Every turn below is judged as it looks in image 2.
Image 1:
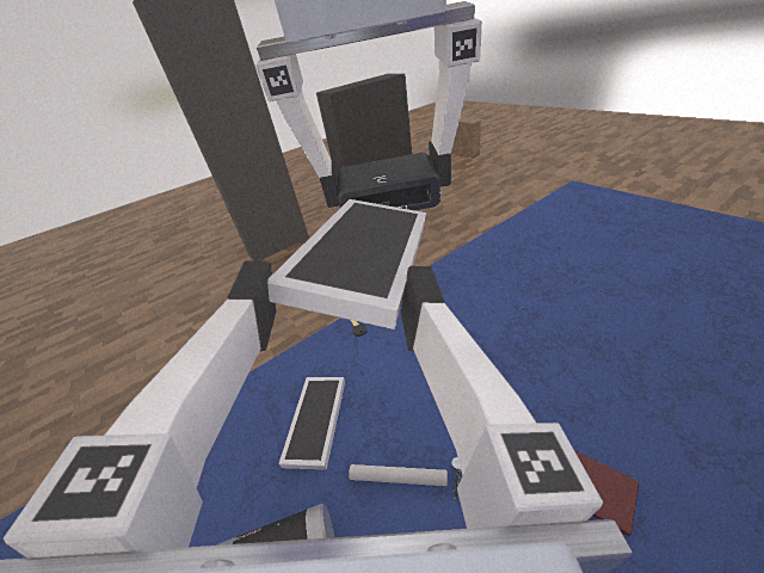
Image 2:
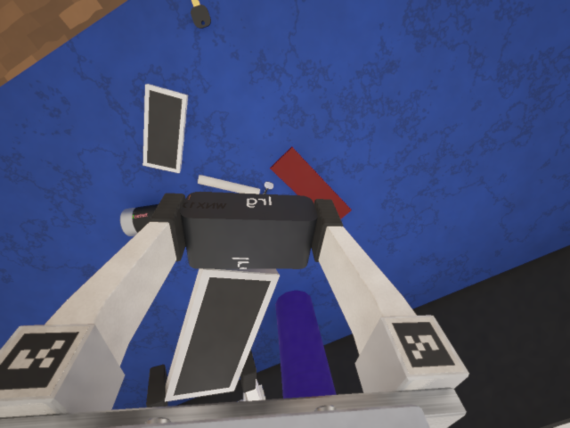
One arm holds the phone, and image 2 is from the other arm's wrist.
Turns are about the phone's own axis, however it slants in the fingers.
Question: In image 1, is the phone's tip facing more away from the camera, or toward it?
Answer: away
